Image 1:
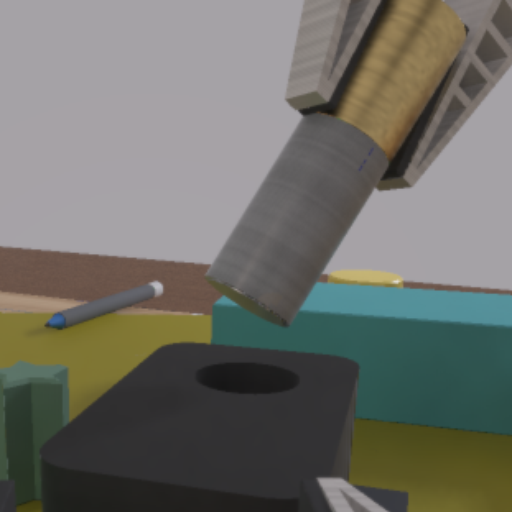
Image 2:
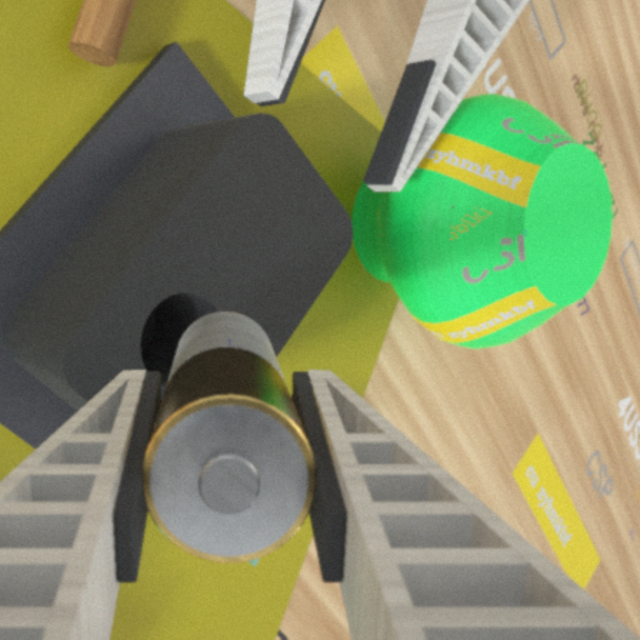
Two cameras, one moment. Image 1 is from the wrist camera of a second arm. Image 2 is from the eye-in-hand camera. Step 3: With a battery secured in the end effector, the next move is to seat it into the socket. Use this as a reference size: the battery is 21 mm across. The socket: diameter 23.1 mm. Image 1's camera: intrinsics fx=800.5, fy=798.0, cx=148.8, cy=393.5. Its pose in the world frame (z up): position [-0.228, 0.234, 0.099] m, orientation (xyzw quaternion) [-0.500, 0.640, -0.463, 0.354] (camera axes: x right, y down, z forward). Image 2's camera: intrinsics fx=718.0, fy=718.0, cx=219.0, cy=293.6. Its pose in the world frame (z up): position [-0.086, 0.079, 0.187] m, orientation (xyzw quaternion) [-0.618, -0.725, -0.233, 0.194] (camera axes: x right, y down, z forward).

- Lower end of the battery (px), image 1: [245, 303]
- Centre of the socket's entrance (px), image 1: [246, 377]
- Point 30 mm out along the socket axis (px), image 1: [254, 238]
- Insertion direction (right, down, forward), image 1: [-0.01, 0.95, 0.32]
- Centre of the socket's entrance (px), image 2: [183, 341]
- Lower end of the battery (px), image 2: [224, 359]
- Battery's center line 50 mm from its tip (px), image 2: [227, 430]
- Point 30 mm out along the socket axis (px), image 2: [263, 364]
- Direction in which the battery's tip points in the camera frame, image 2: [0.00, -0.12, 0.99]
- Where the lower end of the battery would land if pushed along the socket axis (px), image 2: [184, 347]
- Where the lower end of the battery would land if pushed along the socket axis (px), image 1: [242, 375]

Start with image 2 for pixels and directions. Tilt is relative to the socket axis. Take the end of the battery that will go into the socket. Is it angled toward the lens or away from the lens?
Away from the lens

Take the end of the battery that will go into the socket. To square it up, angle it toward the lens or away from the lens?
Toward the lens

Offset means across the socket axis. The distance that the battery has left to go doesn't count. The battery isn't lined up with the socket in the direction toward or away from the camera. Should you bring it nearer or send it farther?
Nearer

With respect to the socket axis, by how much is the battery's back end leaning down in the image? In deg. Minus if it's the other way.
11

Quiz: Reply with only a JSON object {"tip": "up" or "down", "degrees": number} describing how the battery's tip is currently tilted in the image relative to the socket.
{"tip": "up", "degrees": 11}
